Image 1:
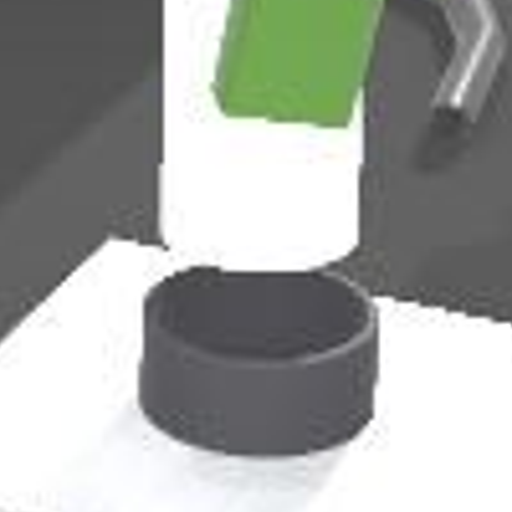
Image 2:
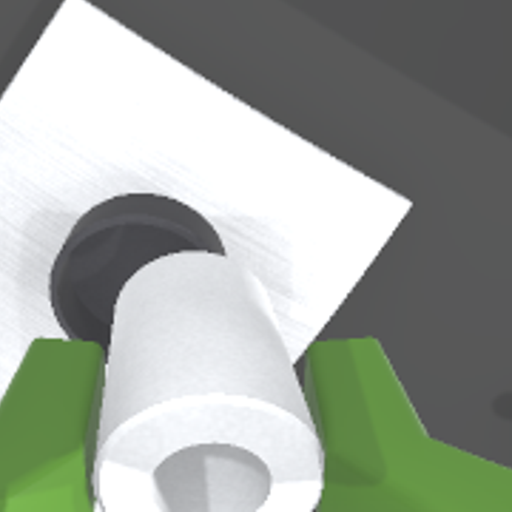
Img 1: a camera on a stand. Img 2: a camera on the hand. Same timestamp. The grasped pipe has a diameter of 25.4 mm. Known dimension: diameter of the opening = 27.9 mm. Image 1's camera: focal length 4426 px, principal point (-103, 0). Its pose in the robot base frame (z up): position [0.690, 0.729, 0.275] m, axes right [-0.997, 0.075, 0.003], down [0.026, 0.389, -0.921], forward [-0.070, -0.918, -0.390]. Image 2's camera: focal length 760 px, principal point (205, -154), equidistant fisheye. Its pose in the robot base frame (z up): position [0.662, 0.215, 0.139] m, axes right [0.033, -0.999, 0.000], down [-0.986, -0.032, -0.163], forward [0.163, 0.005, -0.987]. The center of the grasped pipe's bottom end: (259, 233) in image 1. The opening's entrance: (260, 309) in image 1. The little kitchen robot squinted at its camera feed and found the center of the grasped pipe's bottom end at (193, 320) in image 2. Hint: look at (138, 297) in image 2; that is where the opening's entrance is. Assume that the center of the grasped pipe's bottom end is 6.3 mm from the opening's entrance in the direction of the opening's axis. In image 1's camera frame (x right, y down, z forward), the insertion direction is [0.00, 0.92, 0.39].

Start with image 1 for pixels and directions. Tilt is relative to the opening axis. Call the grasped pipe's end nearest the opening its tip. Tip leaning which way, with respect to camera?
Toward the camera.

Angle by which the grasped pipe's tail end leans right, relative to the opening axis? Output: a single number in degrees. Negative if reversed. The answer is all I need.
-1

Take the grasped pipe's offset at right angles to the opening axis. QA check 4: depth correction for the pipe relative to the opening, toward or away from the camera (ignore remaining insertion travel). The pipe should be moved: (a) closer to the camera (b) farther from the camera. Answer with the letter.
a

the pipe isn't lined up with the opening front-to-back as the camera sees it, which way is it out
back, away from the camera
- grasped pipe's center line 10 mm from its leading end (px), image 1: (260, 161)
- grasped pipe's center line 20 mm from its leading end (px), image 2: (199, 379)
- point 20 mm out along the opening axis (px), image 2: (127, 350)
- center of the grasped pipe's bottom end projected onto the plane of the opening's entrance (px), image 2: (193, 304)
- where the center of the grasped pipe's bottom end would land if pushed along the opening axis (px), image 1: (257, 276)
